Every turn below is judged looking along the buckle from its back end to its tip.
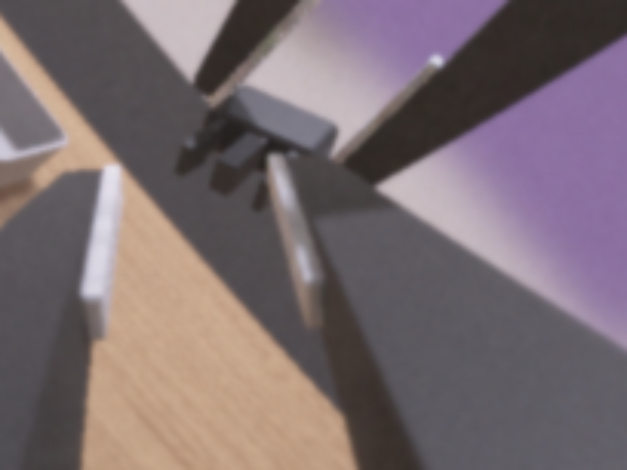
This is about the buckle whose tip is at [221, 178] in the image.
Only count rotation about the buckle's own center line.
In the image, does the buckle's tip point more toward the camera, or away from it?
Toward

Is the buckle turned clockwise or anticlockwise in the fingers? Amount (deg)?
24° clockwise

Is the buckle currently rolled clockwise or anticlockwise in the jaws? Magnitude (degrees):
24° clockwise
